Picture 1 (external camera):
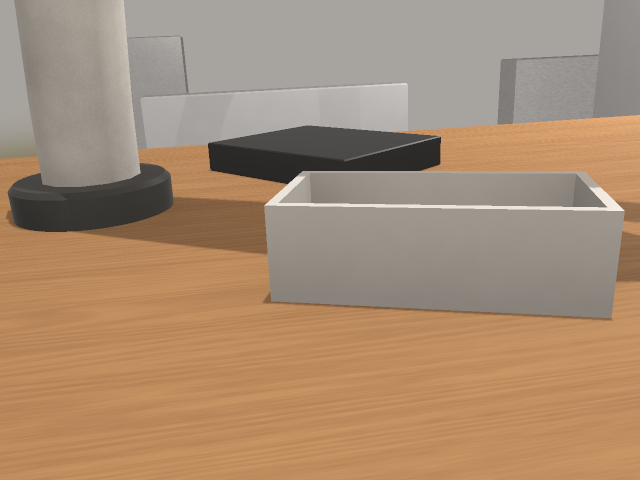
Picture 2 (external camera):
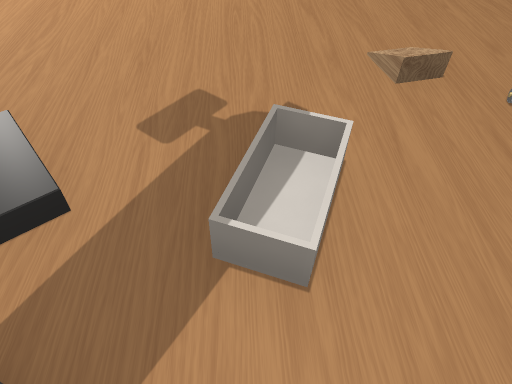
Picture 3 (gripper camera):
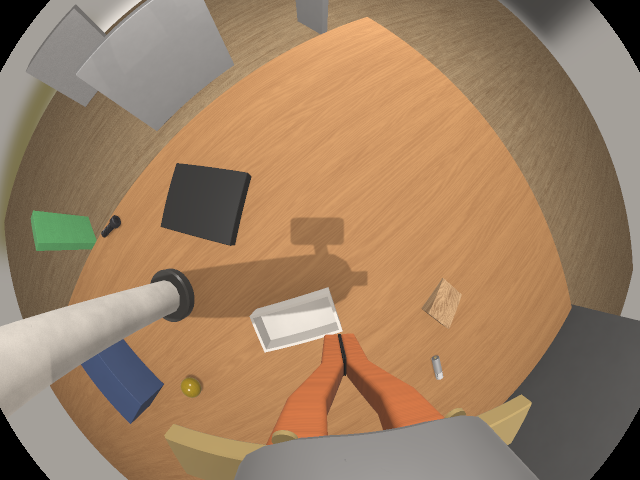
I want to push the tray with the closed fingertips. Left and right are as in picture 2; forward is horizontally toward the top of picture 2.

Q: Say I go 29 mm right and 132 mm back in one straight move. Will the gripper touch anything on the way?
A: No.
